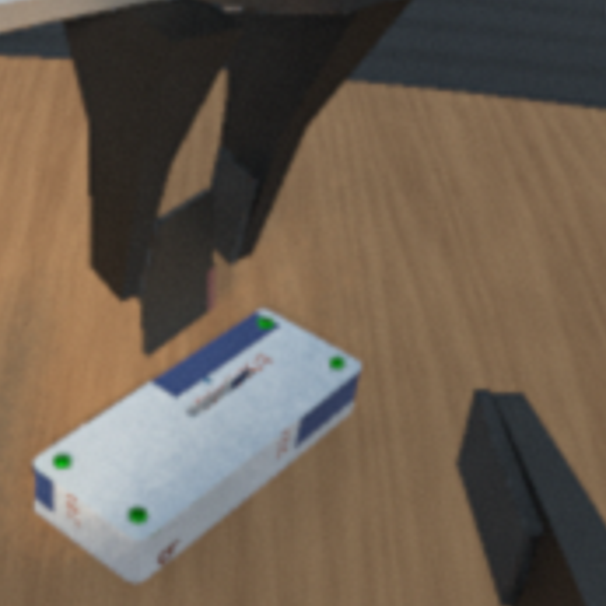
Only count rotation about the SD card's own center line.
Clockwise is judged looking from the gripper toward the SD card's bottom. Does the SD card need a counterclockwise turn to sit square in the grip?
No
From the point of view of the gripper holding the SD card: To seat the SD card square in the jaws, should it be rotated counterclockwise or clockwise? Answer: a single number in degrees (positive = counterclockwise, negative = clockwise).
-14
